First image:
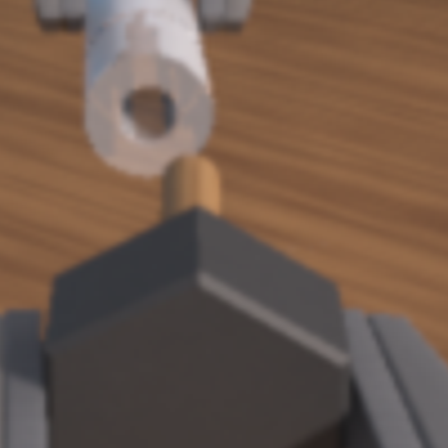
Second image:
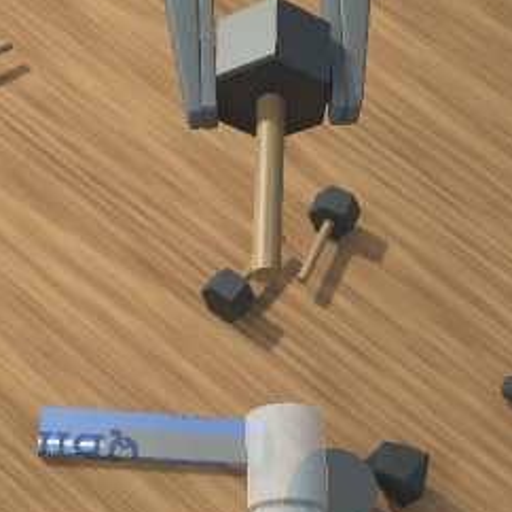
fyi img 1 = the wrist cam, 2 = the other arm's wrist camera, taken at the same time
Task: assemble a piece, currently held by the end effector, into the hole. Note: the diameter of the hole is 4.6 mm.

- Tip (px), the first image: (189, 181)
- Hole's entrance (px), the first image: (148, 115)
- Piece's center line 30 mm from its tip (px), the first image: (192, 358)
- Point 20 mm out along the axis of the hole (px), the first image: (156, 196)
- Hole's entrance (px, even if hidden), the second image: (285, 417)
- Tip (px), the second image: (266, 275)
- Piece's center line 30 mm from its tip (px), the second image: (271, 97)
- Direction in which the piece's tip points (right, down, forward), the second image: [-0.04, 0.95, -0.30]
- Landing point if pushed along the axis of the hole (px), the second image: (268, 413)
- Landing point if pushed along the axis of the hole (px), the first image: (177, 98)

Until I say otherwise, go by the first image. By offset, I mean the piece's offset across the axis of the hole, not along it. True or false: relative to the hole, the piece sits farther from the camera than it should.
False

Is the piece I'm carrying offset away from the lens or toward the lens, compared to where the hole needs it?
It's offset toward the lens.

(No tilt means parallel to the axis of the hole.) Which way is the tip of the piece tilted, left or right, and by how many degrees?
Right, 3 degrees

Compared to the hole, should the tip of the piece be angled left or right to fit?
Left.

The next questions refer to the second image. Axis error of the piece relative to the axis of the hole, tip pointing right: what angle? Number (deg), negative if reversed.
-2
